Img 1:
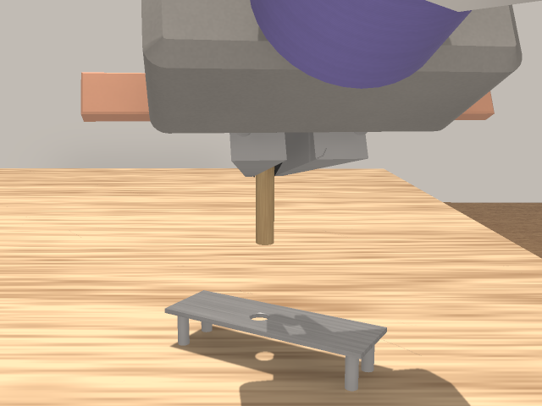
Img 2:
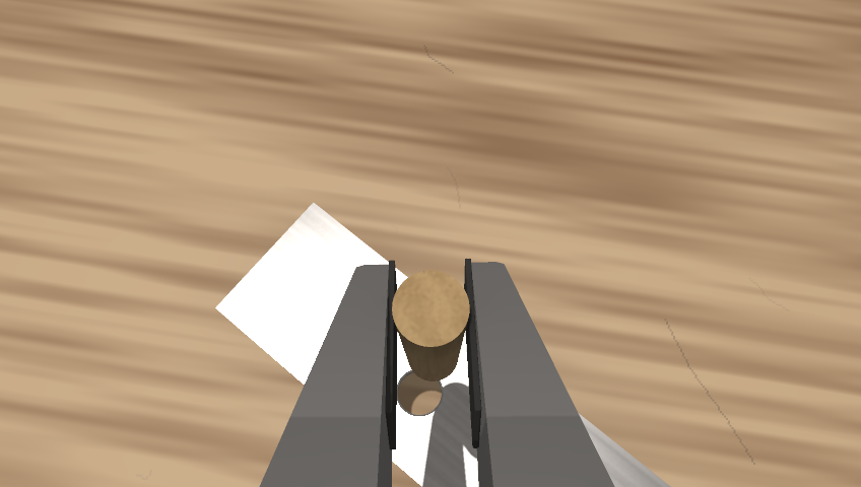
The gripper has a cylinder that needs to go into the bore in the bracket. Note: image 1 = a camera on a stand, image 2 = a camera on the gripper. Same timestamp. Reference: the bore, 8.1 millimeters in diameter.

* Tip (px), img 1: (264,242)
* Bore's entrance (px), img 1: (259,316)
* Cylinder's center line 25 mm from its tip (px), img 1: (265,182)
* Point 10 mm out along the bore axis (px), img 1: (259,293)
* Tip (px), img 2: (432,355)
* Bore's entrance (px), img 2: (419,392)
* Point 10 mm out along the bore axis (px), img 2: (418,385)
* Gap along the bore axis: 0.031 m
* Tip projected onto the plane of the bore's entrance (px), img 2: (433,384)
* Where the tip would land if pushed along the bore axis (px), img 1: (265,314)
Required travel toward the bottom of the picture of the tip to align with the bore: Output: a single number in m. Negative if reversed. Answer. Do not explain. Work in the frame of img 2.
0.001
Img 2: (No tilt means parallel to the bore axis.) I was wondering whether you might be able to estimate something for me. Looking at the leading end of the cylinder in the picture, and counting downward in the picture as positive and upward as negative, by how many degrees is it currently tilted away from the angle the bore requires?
-3.0°
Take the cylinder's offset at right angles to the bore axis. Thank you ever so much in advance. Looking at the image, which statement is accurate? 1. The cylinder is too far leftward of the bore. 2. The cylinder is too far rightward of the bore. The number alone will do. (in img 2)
2
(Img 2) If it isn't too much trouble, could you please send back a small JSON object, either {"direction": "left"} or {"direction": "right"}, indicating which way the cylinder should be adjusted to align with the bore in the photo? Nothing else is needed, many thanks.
{"direction": "left"}
